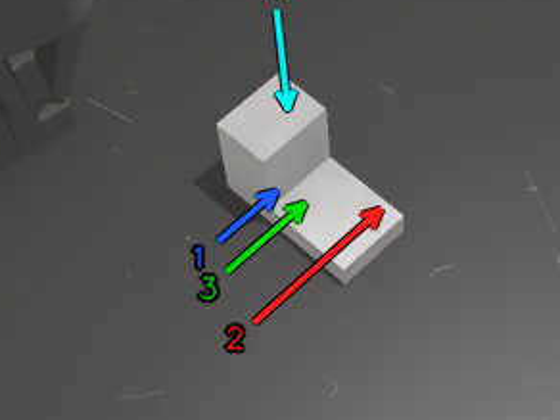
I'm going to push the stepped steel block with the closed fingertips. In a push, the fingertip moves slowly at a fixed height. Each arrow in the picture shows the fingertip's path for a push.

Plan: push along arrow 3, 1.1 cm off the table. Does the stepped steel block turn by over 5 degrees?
Yes
